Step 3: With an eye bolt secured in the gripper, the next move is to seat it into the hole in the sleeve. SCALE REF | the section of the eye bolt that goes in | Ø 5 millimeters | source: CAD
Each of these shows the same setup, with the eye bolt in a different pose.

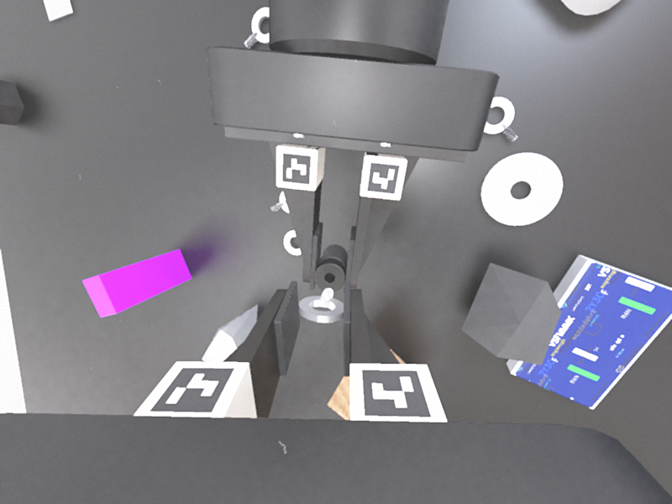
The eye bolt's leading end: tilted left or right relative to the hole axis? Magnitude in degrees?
4° right
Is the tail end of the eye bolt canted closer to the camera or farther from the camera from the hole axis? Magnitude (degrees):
3° closer
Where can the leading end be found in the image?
(328, 292)
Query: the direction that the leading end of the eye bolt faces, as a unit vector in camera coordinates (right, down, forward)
[0.13, -0.24, 0.96]

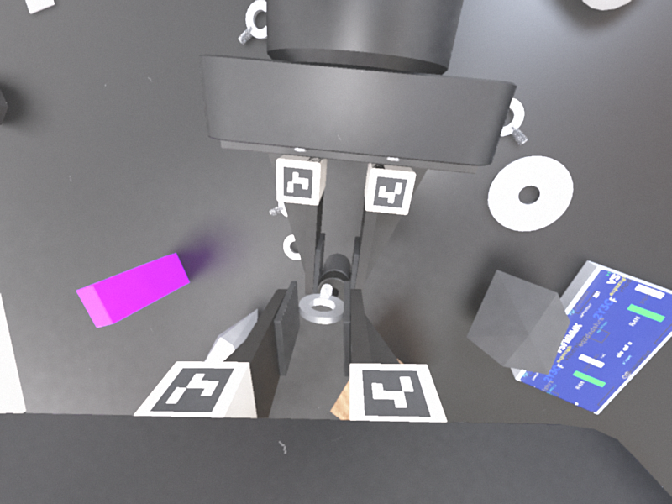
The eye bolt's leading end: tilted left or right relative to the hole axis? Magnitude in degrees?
1° right
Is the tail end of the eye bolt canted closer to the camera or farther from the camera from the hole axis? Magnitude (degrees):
0°
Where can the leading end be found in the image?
(327, 288)
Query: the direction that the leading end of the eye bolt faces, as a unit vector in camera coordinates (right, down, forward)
[0.09, -0.34, 0.94]

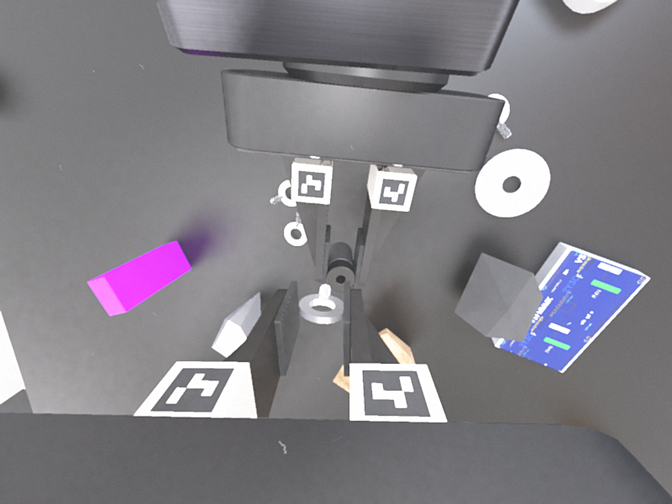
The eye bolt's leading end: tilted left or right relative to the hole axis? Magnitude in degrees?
2° right
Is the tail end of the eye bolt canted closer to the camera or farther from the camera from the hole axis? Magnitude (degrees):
5° closer
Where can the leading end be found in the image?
(325, 288)
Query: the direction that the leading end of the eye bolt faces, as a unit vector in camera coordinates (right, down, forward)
[0.05, -0.34, 0.94]

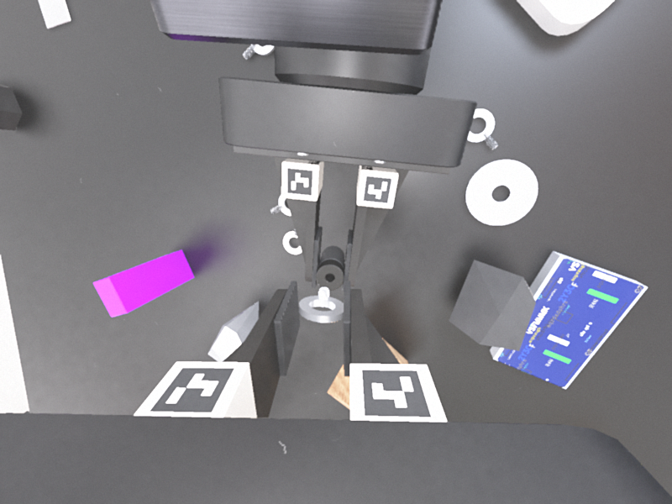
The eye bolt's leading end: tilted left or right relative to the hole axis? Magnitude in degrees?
1° left
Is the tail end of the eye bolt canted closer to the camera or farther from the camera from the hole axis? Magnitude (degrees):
4° closer
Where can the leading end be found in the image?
(324, 291)
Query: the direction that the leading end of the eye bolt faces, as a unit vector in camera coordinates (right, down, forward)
[0.01, -0.27, 0.96]

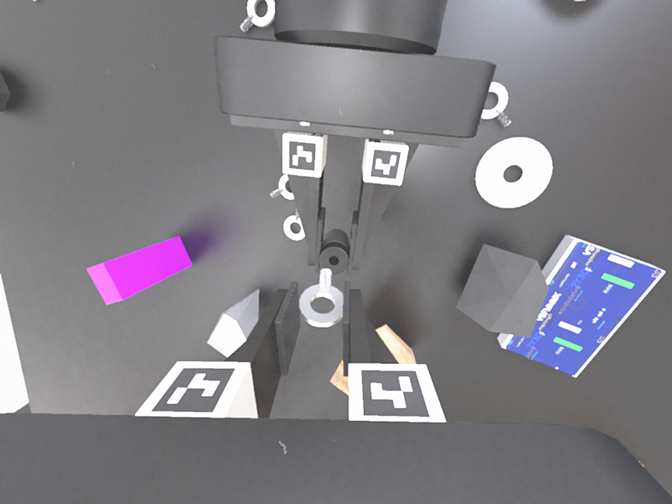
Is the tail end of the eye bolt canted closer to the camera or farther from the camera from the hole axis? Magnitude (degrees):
26° farther
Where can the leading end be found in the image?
(326, 271)
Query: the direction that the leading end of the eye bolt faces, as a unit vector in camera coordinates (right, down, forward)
[0.07, -0.72, 0.69]

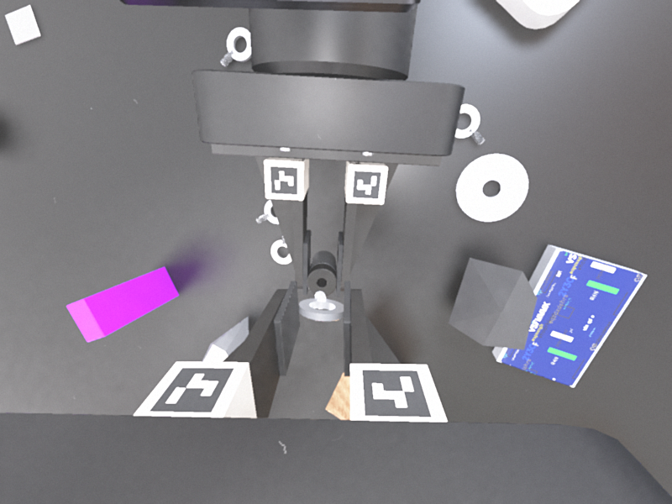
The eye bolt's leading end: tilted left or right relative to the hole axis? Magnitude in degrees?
5° left
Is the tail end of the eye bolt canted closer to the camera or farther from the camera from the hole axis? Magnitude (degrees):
7° closer
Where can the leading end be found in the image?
(320, 296)
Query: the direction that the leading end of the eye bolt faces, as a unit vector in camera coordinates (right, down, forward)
[-0.10, -0.17, 0.98]

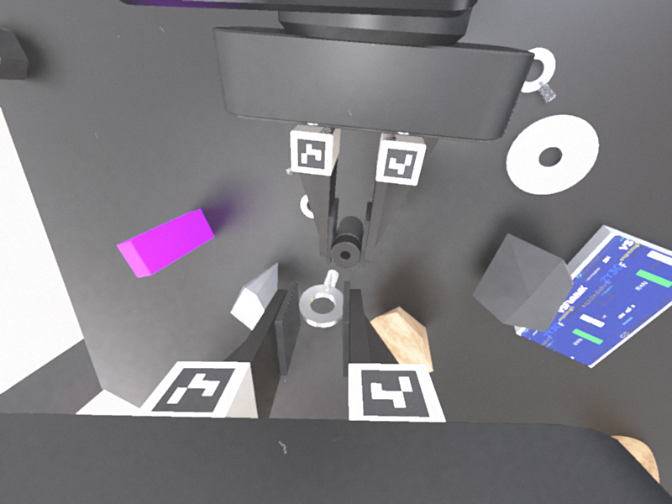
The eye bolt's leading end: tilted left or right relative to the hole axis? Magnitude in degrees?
4° right
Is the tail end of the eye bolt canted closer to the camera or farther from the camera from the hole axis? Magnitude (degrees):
16° farther
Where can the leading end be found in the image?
(333, 273)
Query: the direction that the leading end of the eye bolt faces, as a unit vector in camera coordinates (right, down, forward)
[0.25, -0.69, 0.68]

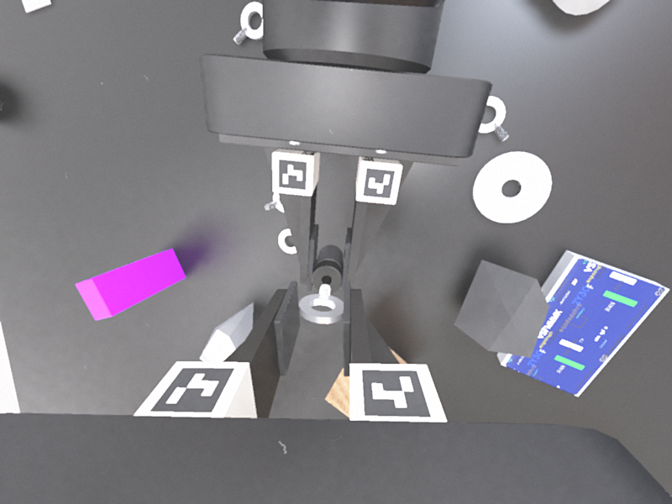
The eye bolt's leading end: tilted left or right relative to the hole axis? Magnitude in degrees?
0°
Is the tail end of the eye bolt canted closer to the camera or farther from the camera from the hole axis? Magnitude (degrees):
0°
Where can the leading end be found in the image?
(325, 288)
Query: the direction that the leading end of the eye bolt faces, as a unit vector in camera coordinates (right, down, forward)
[0.05, -0.34, 0.94]
